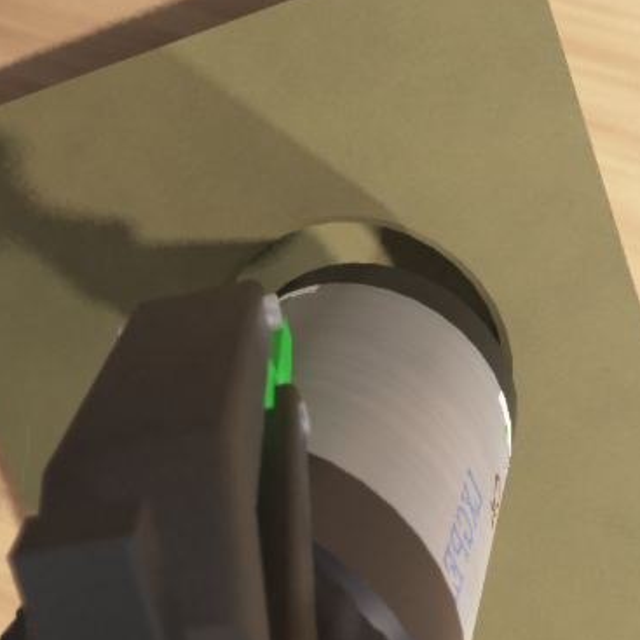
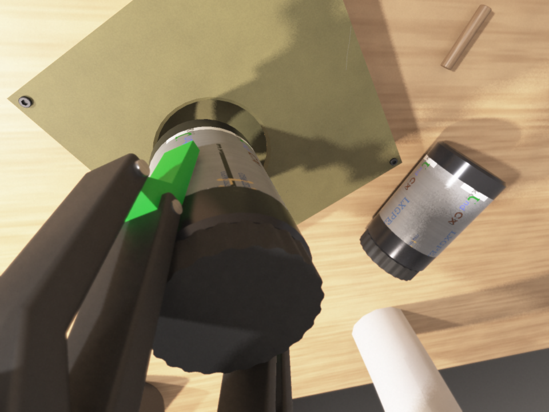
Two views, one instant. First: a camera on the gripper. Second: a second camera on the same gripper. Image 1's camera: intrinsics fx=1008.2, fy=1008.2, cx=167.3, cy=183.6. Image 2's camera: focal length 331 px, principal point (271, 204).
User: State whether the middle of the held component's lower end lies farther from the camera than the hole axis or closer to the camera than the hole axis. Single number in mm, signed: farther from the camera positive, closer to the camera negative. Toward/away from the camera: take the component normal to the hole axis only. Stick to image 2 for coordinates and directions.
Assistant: 1.4

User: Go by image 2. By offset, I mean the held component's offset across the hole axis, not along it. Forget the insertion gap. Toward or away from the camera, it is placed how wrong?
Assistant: Too far away from the camera

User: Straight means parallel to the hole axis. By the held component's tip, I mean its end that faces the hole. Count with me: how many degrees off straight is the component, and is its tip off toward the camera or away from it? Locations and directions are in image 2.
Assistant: 3 degrees, away from the camera.

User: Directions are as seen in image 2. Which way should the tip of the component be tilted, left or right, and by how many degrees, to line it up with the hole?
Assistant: Right, 4 degrees

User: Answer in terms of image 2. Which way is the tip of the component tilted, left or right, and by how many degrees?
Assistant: Left, 4 degrees
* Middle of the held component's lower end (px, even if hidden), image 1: (373, 389)
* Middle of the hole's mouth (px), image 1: (353, 361)
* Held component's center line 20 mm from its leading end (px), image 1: (350, 434)
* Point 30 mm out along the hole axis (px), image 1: (327, 420)
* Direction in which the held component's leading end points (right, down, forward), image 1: [0.40, -0.27, 0.87]
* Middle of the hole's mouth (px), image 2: (214, 155)
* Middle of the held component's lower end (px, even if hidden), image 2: (204, 169)
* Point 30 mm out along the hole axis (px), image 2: (218, 181)
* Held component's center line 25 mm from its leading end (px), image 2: (209, 191)
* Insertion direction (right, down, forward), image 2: [-0.21, -0.57, 0.79]
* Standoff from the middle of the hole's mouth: 13.4 mm
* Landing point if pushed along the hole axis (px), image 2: (203, 158)
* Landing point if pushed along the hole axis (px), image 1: (382, 364)
